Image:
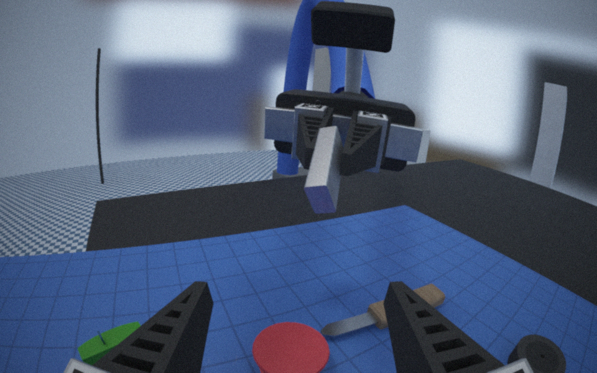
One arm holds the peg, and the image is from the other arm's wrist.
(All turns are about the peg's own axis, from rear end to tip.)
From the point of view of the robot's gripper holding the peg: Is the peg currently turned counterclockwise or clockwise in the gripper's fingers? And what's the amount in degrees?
18 deg clockwise
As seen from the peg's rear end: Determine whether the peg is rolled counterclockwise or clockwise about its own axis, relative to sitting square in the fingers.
Clockwise
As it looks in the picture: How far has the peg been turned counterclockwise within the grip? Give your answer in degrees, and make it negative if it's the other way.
18
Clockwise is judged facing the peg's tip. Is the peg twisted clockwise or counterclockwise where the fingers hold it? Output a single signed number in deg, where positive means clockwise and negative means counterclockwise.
-18
